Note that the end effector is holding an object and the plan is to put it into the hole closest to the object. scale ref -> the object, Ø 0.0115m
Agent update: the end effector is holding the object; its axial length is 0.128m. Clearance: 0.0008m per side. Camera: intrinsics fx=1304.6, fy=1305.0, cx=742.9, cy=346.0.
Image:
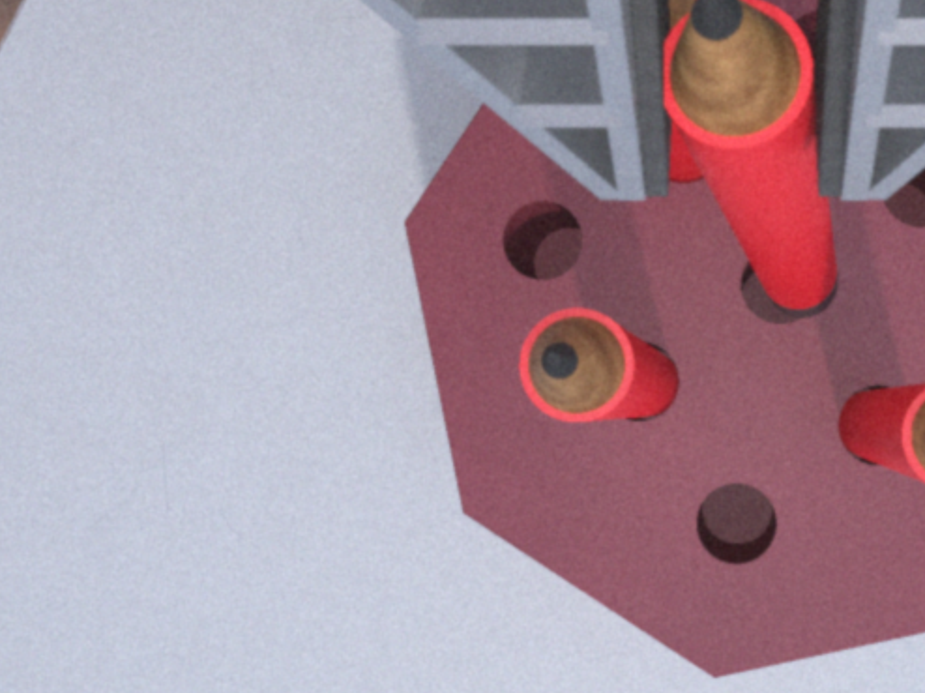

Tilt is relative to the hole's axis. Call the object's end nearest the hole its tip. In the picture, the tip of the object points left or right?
right
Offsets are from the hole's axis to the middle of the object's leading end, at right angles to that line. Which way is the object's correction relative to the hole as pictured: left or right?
Left
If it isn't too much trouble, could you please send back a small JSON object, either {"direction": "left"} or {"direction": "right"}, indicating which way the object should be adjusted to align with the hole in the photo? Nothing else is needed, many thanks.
{"direction": "left"}
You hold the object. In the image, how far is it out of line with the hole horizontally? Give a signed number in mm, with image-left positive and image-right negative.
-3 mm
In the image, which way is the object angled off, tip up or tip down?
Tip down
